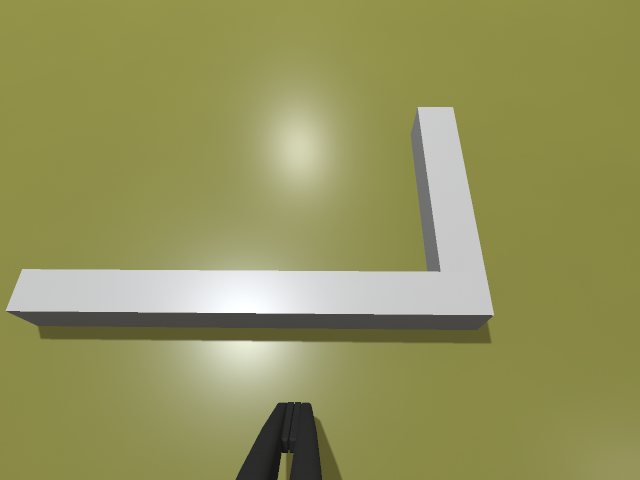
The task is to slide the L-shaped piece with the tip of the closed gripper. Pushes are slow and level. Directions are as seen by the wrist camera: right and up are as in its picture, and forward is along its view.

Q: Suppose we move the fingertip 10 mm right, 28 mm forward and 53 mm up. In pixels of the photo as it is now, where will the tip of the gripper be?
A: (326, 237)

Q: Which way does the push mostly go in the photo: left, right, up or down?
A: up

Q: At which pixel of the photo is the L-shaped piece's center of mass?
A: (320, 261)

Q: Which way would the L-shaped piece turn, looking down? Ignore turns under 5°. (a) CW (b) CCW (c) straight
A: c

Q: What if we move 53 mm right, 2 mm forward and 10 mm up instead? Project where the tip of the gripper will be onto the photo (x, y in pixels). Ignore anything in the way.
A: (465, 371)

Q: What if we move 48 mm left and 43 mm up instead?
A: (137, 266)
